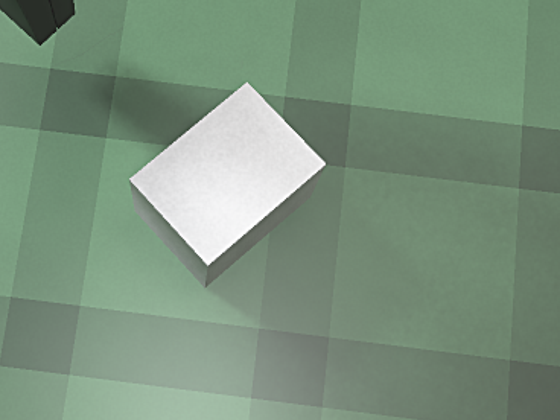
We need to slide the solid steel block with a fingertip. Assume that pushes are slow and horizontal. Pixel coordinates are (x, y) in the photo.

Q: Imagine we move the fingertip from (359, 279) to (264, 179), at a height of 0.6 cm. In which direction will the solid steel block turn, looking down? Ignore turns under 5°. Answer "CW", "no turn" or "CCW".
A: CCW
